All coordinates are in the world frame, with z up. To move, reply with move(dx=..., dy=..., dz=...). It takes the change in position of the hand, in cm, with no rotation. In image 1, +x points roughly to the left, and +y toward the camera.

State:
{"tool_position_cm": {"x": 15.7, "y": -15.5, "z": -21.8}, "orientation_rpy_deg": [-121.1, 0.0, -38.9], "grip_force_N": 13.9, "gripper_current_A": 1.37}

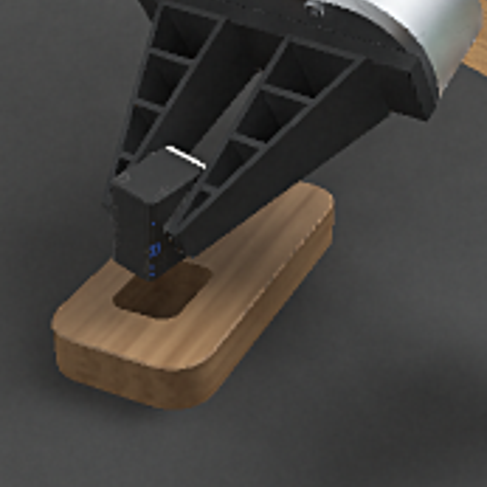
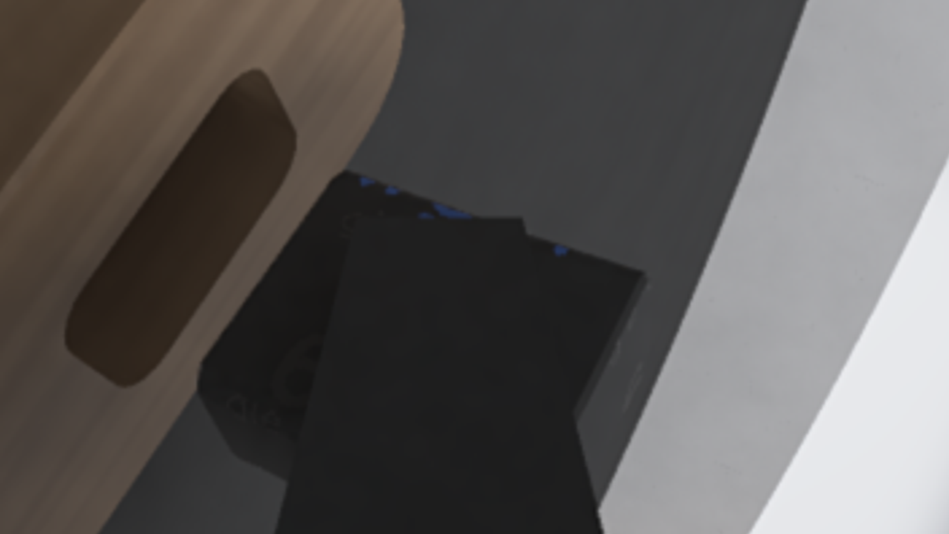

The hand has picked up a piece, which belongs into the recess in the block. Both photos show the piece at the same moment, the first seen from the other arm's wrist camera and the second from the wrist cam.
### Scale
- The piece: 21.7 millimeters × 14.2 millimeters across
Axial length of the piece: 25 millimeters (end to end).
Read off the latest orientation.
[-121.1, 0.0, -38.9]
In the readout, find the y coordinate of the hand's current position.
-15.5
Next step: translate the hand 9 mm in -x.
move(dx=-0.9, dy=0.0, dz=0.0)
